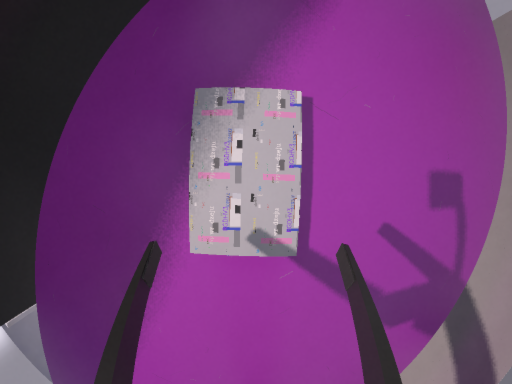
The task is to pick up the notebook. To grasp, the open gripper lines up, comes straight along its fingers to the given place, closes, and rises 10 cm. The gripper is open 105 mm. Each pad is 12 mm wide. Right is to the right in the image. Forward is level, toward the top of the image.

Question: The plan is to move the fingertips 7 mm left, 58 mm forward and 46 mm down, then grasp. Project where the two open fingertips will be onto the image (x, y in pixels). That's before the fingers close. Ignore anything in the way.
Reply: [173, 154] and [308, 156]

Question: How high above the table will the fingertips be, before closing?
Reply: 16 mm

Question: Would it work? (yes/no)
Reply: no

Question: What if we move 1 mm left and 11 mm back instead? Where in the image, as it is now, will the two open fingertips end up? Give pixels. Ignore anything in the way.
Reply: [159, 264] and [334, 266]

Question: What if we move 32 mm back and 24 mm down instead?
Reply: [177, 278] and [321, 279]

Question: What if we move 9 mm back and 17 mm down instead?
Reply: [171, 251] and [327, 253]
